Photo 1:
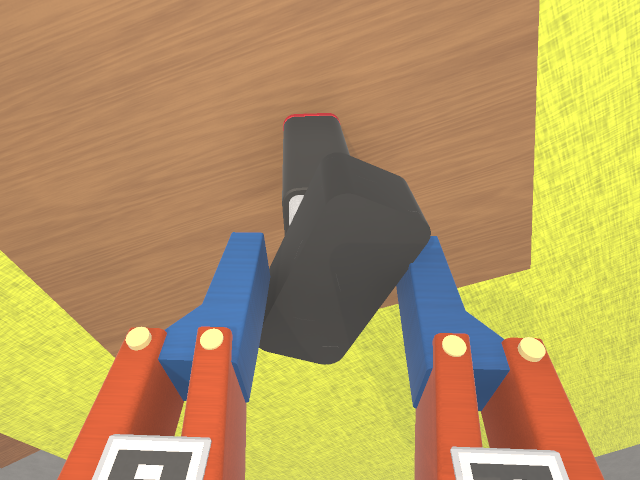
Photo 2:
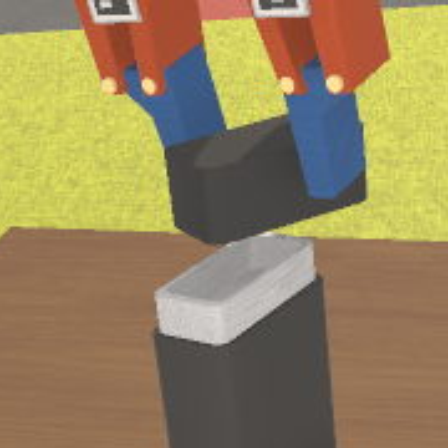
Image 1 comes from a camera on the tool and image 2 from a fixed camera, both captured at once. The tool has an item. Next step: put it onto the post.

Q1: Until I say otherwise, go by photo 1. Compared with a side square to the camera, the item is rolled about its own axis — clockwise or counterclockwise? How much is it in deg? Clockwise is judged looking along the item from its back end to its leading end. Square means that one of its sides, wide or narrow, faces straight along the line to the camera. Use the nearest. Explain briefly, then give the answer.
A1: Across its leading end, its midline runs from [287, 229] to [367, 255]
Square to the camera, that would run from [285, 248] to [372, 237]
So it's rolled about 31° clockwise
Answer: 31° clockwise
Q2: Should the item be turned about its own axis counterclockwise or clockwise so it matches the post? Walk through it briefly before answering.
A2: Across its leading end, its midline runs from [287, 229] to [367, 255]
Matched to the post, that would run from [284, 244] to [372, 240]
So it's rolled about 25° clockwise
Answer: Counterclockwise
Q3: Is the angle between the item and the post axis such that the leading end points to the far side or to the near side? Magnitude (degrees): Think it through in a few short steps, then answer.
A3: Leading end at [328, 242]
20 mm back along its center line: [334, 287]
If it were straight, that would be at [335, 287]
The difference has a component of 0.7 px to the near side
At about 2.73 px/mm, that's 0.7 / 2.73 = 0.3 mm
Its back end leans asin(0.3 / 20) = 1° that way, so its leading end points to the far side
Answer: 1° to the far side
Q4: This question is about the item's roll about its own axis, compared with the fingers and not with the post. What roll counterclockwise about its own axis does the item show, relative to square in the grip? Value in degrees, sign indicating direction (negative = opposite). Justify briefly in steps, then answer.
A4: Across its leading end, its midline runs from [287, 229] to [367, 255]
Square in the fingers, that would run from [284, 244] to [372, 241]
So it's rolled about 25° clockwise
Answer: -25
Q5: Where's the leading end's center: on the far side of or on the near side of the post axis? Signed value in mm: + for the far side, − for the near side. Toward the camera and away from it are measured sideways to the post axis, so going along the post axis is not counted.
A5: -20.9
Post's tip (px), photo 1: [326, 274]
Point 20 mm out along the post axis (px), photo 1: [331, 316]
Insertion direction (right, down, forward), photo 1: [-0.07, -0.59, 0.80]
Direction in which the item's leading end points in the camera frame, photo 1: [-0.06, -0.58, 0.81]
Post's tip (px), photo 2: [235, 266]
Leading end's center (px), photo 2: [271, 211]
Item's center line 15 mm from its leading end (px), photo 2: [266, 162]
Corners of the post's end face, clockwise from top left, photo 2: [150, 294], [251, 228], [316, 239], [218, 308]
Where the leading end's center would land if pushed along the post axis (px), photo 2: [274, 240]
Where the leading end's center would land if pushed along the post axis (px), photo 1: [326, 226]
